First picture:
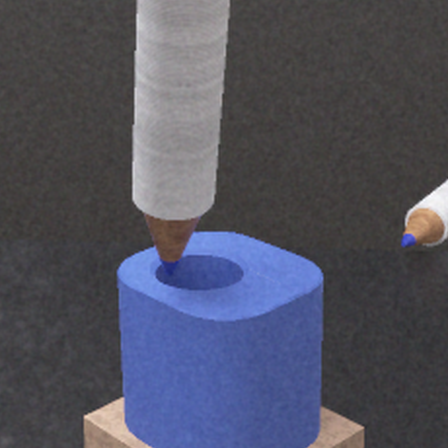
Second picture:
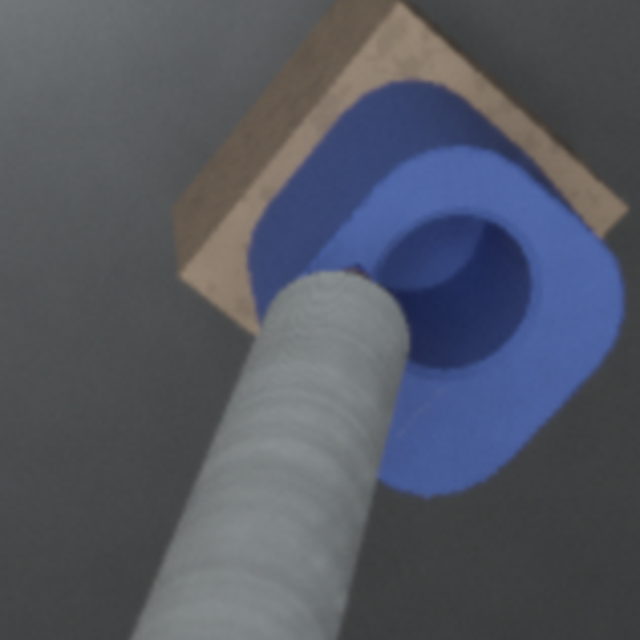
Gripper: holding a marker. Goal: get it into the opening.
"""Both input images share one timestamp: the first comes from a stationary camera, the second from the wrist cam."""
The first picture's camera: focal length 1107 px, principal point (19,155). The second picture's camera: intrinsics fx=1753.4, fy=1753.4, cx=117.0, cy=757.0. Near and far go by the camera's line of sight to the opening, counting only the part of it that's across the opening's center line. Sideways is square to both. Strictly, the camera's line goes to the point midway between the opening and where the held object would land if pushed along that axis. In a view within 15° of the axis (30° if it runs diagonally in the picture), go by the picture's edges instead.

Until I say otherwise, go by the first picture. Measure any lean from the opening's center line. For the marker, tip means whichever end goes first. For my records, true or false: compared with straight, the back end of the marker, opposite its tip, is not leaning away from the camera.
True
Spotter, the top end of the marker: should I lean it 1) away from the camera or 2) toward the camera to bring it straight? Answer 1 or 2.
1
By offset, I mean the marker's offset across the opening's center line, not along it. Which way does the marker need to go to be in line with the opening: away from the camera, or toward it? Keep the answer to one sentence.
It needs to go away from the camera.
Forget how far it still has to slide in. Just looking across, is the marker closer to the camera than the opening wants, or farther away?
closer
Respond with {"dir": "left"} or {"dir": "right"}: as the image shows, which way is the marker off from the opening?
{"dir": "left"}
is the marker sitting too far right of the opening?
no
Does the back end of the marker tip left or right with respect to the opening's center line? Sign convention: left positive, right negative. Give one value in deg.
-3.8
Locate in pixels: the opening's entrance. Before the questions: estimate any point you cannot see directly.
(198,268)
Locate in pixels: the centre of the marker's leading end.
(168,273)
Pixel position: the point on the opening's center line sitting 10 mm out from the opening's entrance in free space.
(198,227)
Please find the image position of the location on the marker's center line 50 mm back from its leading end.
(179,71)
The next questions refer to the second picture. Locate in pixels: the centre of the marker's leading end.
(357,270)
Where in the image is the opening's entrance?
(454,297)
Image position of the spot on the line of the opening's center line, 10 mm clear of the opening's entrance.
(467,322)
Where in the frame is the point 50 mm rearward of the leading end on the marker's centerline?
(293,466)
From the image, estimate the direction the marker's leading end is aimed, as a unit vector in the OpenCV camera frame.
[0.23, -0.60, 0.76]
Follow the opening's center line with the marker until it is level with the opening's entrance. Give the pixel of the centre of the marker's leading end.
(353,259)
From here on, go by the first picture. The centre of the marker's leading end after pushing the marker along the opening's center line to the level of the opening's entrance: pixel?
(169,292)
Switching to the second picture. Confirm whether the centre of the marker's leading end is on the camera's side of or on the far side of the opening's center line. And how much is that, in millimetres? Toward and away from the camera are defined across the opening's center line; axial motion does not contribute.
Camera's side, 10.4 mm
